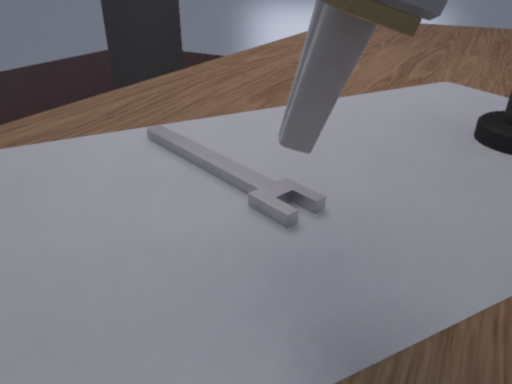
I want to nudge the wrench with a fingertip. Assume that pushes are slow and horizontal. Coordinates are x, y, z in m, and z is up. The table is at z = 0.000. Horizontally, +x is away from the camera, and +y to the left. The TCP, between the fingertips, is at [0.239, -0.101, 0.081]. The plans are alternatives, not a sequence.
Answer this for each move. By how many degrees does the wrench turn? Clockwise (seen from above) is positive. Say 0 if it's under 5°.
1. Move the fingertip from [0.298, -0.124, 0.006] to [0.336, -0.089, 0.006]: 0
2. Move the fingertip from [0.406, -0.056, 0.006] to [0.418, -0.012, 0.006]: -10
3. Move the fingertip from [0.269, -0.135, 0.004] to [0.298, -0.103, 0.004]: 0
